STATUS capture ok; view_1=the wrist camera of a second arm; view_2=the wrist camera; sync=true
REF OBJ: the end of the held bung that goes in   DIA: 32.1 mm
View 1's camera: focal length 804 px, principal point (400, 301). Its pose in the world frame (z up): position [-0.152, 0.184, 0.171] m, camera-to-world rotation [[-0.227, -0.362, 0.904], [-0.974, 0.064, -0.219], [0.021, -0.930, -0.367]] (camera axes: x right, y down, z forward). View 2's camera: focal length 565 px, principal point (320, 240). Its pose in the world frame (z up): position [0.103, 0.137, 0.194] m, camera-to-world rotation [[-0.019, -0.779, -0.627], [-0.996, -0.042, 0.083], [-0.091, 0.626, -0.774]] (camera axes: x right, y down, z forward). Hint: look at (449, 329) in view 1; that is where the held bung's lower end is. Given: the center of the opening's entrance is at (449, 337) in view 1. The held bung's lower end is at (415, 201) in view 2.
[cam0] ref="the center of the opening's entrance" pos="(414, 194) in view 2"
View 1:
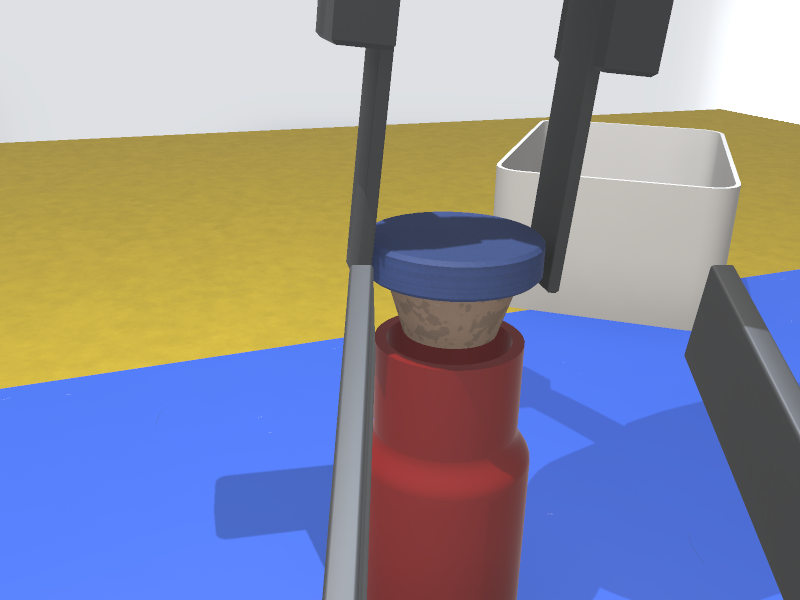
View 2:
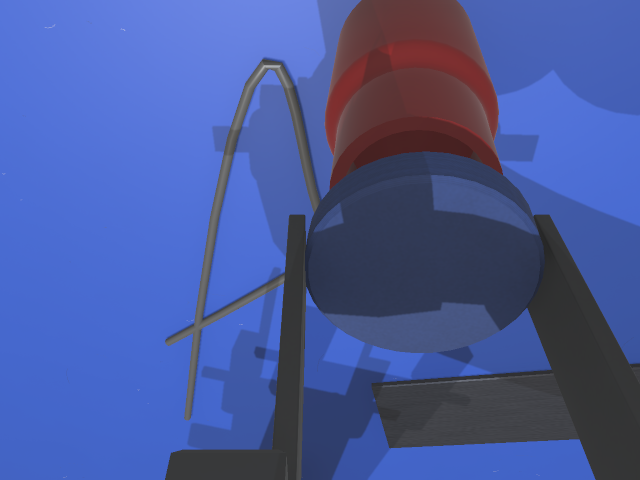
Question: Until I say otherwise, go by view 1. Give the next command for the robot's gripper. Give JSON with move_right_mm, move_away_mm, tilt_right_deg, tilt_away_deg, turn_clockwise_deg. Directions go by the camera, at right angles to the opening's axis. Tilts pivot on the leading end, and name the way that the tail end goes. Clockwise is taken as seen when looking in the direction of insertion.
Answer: {"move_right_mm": 0.0, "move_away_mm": 0.1, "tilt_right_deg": 0, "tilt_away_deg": 0, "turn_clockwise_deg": 0}
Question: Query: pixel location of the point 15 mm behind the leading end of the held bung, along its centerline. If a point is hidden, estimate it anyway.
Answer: (452, 274)
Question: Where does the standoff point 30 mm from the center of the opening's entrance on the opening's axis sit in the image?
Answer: (454, 225)
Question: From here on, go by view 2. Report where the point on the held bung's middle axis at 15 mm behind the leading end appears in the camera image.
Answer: (418, 243)
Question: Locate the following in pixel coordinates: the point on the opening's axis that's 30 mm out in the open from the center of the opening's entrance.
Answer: (421, 286)
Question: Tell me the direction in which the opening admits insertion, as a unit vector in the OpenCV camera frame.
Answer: [0.09, -0.63, 0.77]
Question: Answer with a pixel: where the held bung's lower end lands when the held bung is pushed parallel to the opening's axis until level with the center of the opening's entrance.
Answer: (414, 195)
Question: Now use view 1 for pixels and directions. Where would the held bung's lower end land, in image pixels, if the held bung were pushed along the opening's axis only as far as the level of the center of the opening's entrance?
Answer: (449, 337)
